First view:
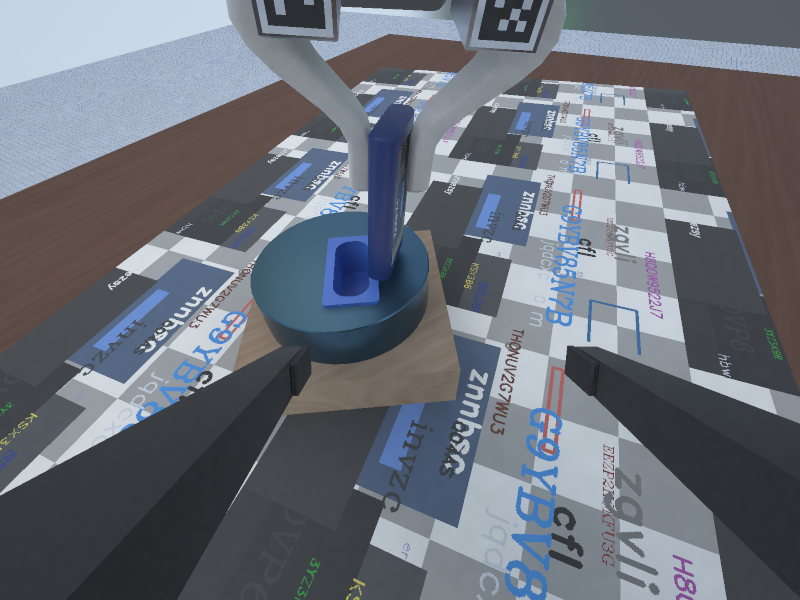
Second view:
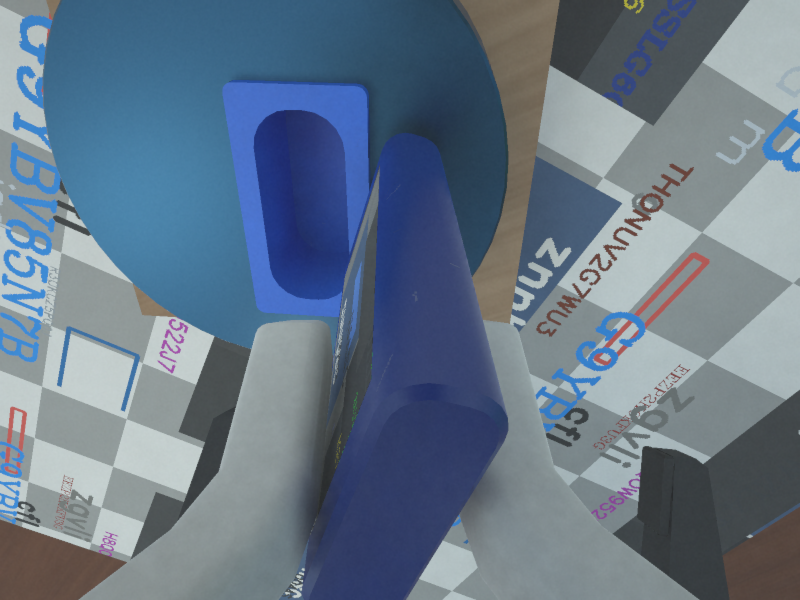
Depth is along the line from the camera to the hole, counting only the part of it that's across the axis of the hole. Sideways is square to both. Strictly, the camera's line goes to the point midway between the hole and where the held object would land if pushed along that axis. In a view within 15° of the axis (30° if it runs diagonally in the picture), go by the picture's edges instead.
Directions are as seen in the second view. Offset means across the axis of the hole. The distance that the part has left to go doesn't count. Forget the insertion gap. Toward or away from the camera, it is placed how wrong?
Too much toward the camera

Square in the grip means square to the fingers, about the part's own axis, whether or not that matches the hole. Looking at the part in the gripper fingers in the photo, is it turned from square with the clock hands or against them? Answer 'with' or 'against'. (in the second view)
with

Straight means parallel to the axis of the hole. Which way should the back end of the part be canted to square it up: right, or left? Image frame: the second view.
It should be canted left.

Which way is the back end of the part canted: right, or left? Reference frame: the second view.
It's canted right.

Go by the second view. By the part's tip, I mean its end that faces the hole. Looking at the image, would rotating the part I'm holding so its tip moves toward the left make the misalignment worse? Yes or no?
Yes

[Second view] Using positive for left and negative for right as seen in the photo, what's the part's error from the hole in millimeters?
-13.2 mm

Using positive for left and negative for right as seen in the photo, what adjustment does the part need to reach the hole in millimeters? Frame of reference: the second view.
+13.2 mm

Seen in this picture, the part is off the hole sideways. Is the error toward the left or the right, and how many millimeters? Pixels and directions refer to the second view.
Toward the right, 13.2 mm

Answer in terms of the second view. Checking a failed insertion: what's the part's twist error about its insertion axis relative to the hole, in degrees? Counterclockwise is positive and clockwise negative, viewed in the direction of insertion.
-17.3°
